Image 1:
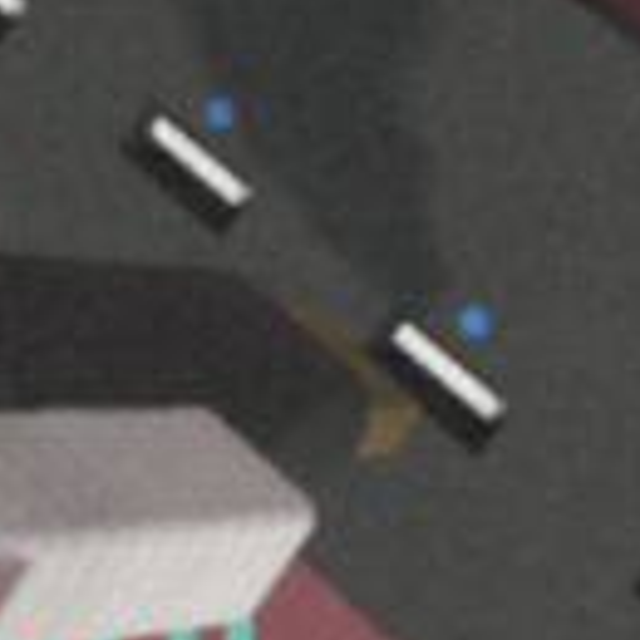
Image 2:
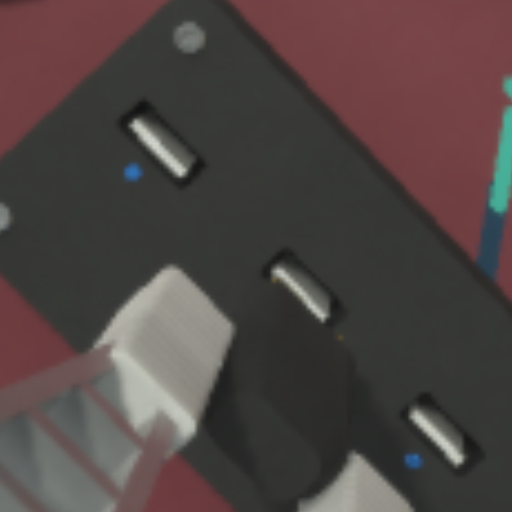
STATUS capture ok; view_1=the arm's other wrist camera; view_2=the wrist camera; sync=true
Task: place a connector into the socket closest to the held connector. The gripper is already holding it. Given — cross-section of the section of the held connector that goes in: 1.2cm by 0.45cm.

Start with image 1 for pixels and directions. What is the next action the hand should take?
It's lined up and straight, so guide it straight in.
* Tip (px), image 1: [347, 379]
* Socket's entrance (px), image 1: [434, 379]
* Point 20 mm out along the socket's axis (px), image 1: [308, 379]
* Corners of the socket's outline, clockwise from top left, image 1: [393, 300], [517, 403], [476, 459], [355, 355]
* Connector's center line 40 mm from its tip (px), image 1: [28, 379]
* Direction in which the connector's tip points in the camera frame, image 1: [0.58, 0.00, 0.82]
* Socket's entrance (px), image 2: [304, 292]
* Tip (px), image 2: [297, 319]
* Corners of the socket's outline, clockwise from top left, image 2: [258, 271], [286, 246], [350, 313], [322, 338]
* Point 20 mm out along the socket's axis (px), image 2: [294, 330]
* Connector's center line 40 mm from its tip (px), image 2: [272, 417]
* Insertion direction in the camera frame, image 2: [0.00, -0.17, 0.99]
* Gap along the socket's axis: 0.0142 m
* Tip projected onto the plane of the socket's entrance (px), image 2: [304, 292]
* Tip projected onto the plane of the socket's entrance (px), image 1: [434, 379]
